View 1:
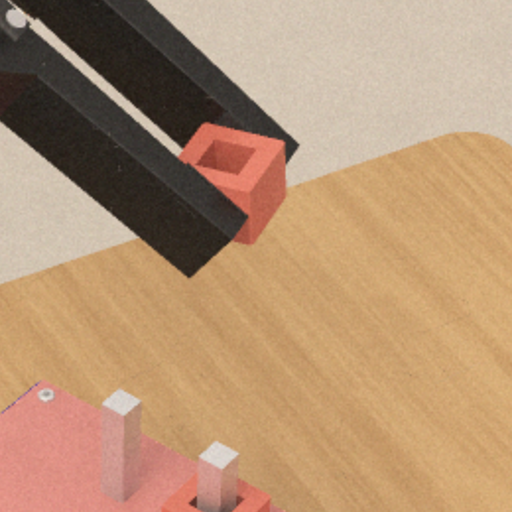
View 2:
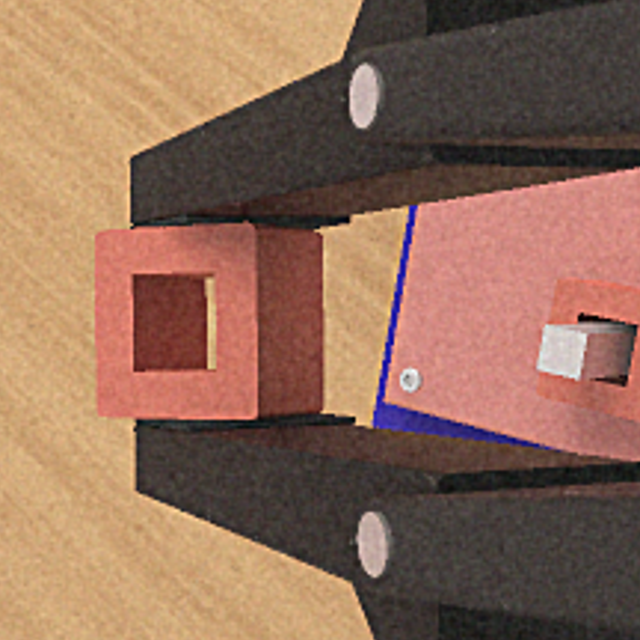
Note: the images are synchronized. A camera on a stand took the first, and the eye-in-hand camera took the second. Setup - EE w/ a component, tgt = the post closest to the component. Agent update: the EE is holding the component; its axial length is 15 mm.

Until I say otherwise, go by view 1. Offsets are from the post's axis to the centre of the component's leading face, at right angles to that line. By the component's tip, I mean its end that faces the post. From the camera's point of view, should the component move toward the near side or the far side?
Toward the far side.

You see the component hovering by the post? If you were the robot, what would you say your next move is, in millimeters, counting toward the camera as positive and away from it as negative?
-6 mm

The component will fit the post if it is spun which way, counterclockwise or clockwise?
clockwise

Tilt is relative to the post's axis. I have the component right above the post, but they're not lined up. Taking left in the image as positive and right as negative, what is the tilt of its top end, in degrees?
5°

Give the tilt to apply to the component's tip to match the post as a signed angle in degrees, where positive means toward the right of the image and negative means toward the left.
-5°
